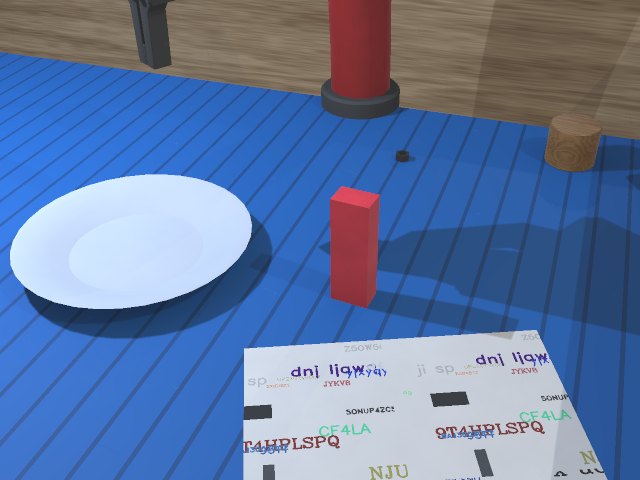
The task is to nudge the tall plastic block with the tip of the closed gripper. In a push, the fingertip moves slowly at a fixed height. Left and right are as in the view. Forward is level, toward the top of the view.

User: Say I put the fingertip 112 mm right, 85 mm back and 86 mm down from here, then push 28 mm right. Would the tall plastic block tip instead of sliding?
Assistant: Yes.
